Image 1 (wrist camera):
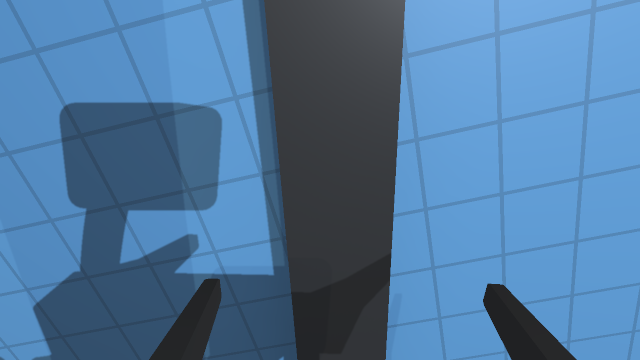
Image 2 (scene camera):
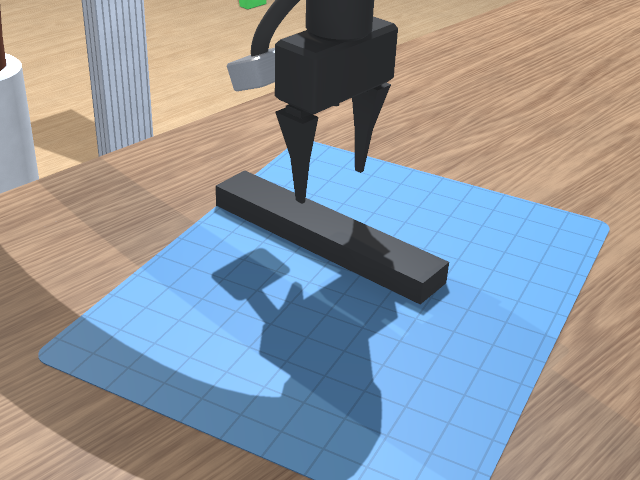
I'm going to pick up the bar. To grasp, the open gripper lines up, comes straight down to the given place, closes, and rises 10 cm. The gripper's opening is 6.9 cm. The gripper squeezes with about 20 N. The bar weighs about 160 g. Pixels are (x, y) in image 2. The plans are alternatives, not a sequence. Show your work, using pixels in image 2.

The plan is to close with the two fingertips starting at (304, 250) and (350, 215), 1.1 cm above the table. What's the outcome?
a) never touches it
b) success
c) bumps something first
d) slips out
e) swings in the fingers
Way in: clear.
The fingers overlap it by 1.0 cm from their tips.
Width at the pads: 3.7 cm
Once gripped, the pads press on it head-on.
Weight: about 160 g
Center of mass: (325, 232), 0.3 cm horizontally from the middle of where it's gripped
The pads can hold that.
Answer: b

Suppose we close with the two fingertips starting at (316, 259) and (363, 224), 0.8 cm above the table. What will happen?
Way in: clear.
The fingers overlap it by 1.3 cm from their tips.
Width at the pads: 3.7 cm
Once gripped, the pads press on it head-on.
Weight: about 160 g
Center of mass: (325, 232), 1.6 cm horizontally from the middle of where it's gripped
The pads can hold that.
Answer: It's held firmly, and lifts cleanly.

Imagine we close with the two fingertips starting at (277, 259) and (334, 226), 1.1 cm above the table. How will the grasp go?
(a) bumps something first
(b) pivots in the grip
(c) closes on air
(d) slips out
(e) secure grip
Way in: a finger hits the bar at (334, 215).
Answer: a

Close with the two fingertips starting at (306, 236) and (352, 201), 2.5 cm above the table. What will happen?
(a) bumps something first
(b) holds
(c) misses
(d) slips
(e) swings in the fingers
Way in: clear.
Between the pads: nothing. They close 0.4 cm short of it.
Answer: c

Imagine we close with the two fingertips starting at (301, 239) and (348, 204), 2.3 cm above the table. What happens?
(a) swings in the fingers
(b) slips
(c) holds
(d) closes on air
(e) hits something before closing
Way in: clear.
Between the pads: nothing. They close 0.2 cm short of it.
Answer: d
